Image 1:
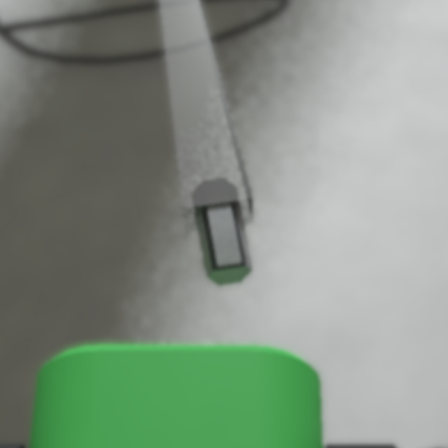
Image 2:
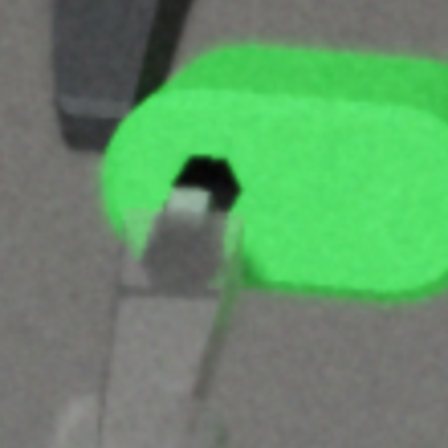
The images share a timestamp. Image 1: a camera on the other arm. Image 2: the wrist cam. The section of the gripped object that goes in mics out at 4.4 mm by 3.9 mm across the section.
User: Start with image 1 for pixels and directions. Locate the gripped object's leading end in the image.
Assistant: [229, 274]
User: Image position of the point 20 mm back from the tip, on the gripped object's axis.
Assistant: [197, 105]
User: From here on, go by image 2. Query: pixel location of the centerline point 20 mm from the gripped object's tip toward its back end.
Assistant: [167, 318]
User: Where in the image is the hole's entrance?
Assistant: [207, 187]
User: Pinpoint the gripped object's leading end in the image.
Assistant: [189, 220]
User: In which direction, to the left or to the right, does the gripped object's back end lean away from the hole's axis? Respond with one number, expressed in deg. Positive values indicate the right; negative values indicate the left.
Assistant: 10
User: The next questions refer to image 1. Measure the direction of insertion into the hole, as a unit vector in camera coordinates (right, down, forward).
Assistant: [0.00, 0.85, -0.53]
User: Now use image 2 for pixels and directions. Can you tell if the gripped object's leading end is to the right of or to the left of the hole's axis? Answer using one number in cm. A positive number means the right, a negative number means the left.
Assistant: 0.11
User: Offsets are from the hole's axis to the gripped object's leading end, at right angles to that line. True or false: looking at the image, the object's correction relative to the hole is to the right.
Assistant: False
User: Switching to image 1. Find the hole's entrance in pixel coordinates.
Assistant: [240, 370]
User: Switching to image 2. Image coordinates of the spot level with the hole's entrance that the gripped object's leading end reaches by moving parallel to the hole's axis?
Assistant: [224, 182]
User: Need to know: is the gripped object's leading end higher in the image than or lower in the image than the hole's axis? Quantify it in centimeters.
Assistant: 0.03 cm higher
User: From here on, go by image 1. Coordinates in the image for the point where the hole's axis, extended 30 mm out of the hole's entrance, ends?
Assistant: [242, 103]
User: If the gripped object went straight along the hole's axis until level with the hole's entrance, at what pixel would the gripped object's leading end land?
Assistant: [228, 368]
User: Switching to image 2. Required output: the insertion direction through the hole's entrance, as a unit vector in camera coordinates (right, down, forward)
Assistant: [0.19, -0.21, 0.96]
